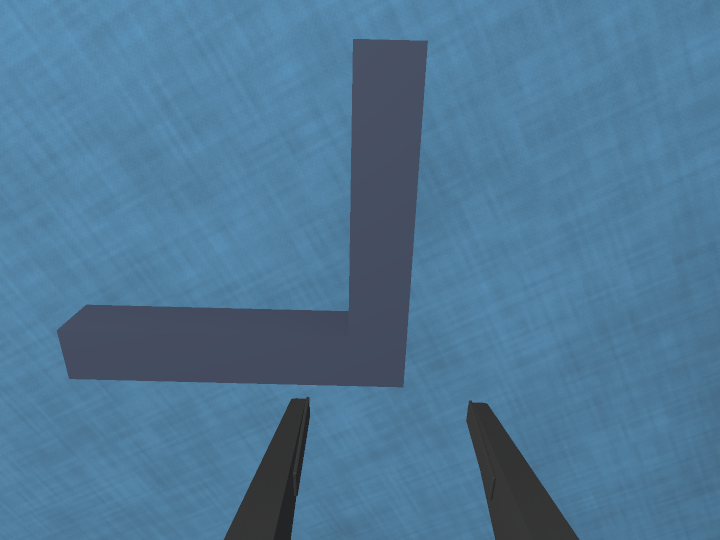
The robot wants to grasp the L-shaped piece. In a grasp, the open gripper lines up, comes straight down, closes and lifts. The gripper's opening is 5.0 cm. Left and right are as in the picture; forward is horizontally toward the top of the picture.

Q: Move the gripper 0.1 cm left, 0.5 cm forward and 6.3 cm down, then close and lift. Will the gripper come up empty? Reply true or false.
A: true

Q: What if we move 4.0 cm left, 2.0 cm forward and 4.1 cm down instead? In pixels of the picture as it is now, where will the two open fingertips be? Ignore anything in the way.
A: (214, 291) and (346, 294)

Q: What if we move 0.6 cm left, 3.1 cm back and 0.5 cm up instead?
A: (292, 489) and (442, 493)

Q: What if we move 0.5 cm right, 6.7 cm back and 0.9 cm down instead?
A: (331, 531) and (460, 534)

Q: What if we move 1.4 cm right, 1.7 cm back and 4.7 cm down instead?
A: (355, 366) and (474, 369)

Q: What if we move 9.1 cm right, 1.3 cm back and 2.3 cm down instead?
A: (562, 397) and (697, 400)

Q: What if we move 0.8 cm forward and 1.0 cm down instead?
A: (311, 366) and (463, 370)

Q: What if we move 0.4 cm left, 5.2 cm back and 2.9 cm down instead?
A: (311, 462) and (432, 465)

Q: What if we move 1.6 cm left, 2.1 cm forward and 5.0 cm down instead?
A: (280, 281) and (407, 284)
